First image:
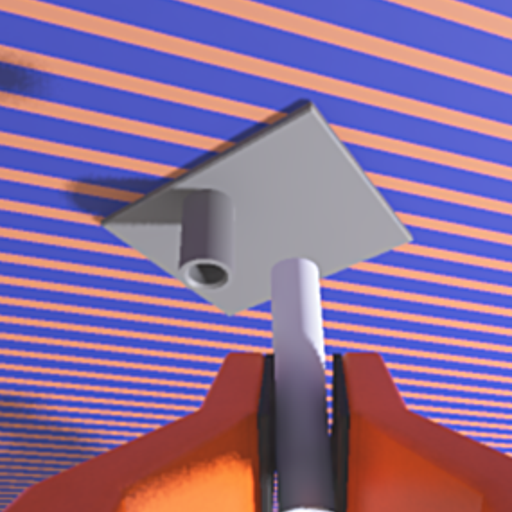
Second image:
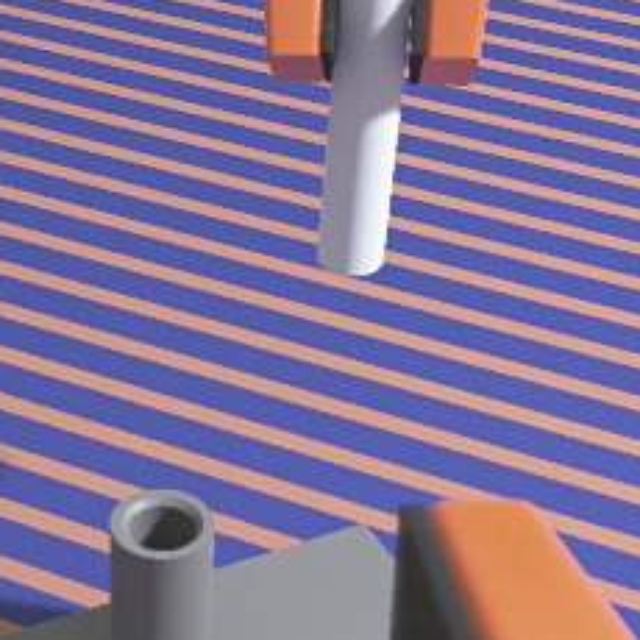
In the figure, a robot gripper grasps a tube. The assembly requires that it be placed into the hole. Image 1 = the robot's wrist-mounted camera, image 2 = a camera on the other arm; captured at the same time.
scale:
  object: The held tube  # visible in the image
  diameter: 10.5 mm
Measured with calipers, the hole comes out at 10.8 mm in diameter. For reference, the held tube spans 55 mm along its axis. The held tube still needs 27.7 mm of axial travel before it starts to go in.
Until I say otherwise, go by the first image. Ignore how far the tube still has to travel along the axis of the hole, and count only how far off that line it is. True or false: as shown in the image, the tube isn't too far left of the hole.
True
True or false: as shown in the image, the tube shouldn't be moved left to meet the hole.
False
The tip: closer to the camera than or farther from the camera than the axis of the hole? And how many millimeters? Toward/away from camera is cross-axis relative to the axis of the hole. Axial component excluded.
Closer, 38.6 mm
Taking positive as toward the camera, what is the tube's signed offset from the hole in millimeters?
+38.6 mm
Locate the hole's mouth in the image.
[206, 276]
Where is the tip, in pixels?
[294, 272]
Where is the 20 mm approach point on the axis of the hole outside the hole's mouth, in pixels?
[204, 334]
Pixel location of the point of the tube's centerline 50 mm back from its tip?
[305, 492]
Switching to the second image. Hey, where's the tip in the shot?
[349, 257]
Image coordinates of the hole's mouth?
[162, 523]
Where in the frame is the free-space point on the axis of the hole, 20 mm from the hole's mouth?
[164, 423]
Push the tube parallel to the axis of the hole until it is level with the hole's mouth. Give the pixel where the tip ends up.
[336, 395]
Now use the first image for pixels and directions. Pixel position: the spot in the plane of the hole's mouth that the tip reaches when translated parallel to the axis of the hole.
[289, 182]
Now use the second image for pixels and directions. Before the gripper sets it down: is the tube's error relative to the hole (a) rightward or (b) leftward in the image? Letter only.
a
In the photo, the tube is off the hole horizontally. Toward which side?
The right side
